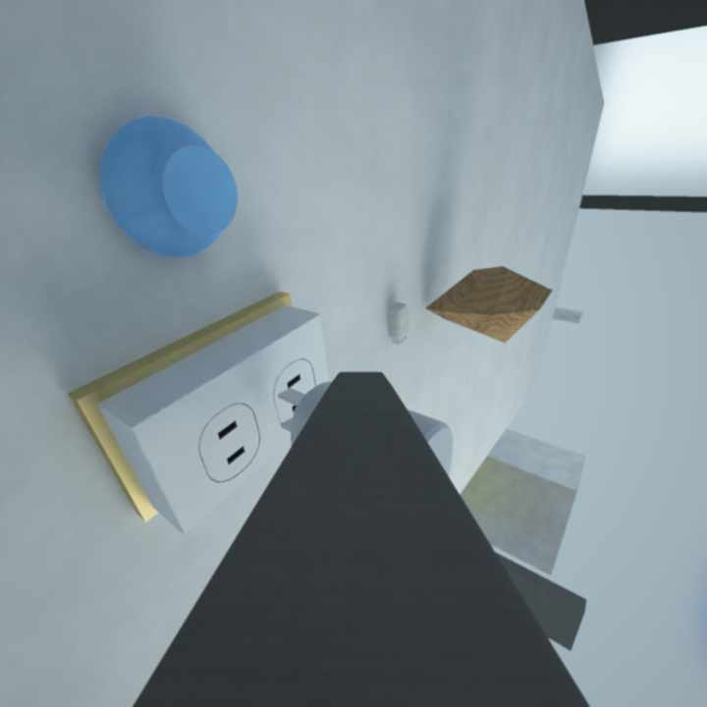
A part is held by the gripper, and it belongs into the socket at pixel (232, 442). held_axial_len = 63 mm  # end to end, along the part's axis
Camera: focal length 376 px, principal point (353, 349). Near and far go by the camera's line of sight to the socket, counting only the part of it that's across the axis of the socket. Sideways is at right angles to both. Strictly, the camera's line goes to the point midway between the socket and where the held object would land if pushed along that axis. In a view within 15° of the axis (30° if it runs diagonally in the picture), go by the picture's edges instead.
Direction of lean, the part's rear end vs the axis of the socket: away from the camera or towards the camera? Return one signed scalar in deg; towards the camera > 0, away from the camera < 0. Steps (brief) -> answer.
If it were straight, the part would be seen about 51° from end-on
It's seen about 47° from end-on
Its rear end leans 51 - 47 = 4° towards the camera, so its tip points away from the camera
Answer: +4

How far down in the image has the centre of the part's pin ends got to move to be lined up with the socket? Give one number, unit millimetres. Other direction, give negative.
+20.1

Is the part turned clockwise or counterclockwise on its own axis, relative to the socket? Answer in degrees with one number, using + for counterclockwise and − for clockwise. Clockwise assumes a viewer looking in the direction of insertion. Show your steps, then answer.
Across its tip, its midline runs from (283, 390) to (286, 423)
Matched to the socket, that would run from (281, 392) to (288, 421)
So it's rolled about 10° clockwise
Answer: -10

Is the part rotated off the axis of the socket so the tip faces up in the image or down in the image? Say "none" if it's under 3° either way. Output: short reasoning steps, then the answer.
Tip at (285, 407)
10 mm back along its center line: (303, 415)
If it were straight, that would be at (304, 416)
The difference has a component of 0.6 px down in the image
At about 2.79 px/mm, that's 0.6 / 2.79 = 0.2 mm
Its rear end leans asin(0.2 / 10) = 1° that way, so its tip points up in the image
Answer: none

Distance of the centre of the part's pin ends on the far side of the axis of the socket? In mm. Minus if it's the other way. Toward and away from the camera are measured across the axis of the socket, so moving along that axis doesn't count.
+5.2

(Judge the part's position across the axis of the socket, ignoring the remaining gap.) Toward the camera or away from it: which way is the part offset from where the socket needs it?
Away

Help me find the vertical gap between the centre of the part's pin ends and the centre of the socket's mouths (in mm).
9.9

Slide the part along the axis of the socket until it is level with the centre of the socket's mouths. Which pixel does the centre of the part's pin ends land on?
(267, 399)

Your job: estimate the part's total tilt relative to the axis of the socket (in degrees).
4
